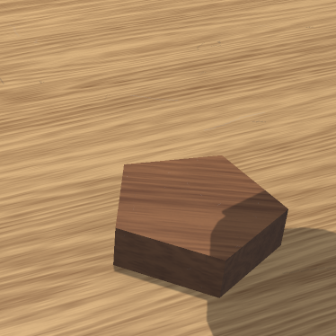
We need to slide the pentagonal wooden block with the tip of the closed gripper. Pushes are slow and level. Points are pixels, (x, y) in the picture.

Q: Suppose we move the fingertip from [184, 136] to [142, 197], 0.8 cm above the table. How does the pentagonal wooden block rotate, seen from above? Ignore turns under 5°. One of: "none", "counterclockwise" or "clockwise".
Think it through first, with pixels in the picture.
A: In the picture, it goes mostly down.
The center of mass is at [192, 219].
The push's line passes left of the center of mass.
Pushing down, left of the center of mass, turns it counterclockwise.
Answer: counterclockwise
